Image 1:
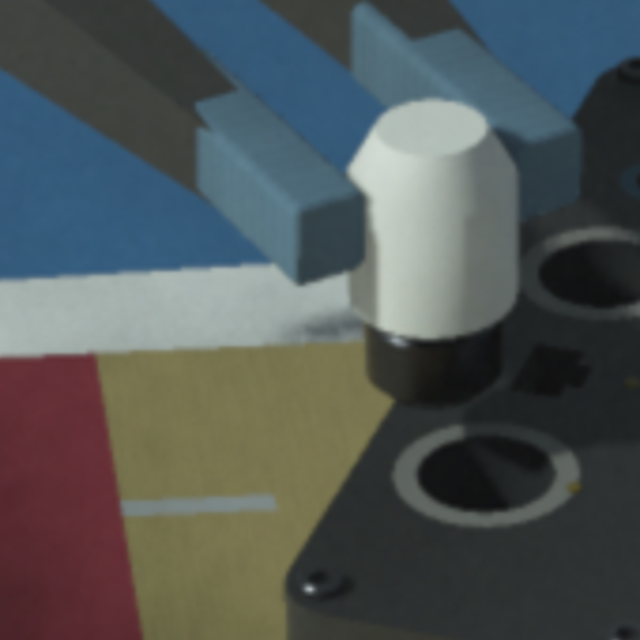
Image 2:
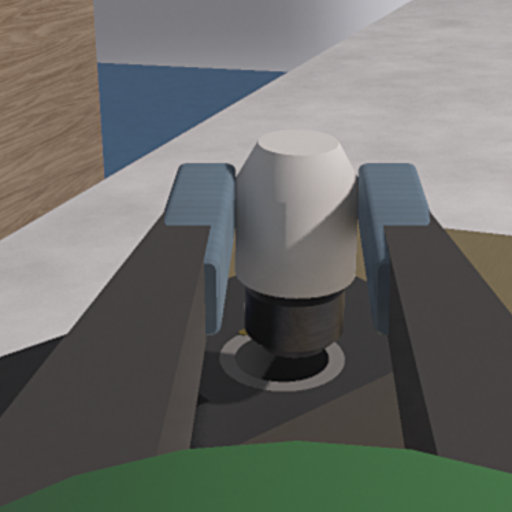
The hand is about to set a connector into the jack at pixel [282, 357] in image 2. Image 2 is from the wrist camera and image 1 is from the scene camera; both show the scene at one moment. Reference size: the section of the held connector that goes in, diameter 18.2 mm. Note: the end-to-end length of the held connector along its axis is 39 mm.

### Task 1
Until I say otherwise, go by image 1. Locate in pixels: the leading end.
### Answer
[433, 383]
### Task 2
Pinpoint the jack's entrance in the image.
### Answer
[486, 474]
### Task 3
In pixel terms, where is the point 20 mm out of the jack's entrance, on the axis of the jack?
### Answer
[485, 345]
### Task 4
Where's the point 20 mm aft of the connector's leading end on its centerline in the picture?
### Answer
[432, 253]
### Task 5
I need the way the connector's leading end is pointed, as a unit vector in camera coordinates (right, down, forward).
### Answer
[0.06, 0.77, 0.63]
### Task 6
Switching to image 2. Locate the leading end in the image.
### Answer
[293, 340]
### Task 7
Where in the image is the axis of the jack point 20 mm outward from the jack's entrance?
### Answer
[284, 263]
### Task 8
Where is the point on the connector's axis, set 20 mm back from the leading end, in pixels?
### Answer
[296, 239]
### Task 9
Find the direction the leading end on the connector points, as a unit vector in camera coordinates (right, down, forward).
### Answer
[-0.02, 0.97, 0.26]
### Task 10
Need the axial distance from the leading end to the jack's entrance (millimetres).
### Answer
9.3 mm
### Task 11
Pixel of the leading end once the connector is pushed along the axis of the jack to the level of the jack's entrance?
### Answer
[292, 385]
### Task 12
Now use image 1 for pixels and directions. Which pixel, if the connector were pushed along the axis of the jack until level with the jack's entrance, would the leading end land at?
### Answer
[434, 442]
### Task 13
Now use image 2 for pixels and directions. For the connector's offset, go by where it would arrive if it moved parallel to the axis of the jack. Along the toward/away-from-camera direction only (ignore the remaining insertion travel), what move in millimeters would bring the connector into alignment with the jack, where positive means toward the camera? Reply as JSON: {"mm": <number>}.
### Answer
{"mm": -10.0}
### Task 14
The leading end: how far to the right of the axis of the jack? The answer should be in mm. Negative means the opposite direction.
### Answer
2.1
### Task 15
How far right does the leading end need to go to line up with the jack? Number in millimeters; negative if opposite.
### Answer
-2.1
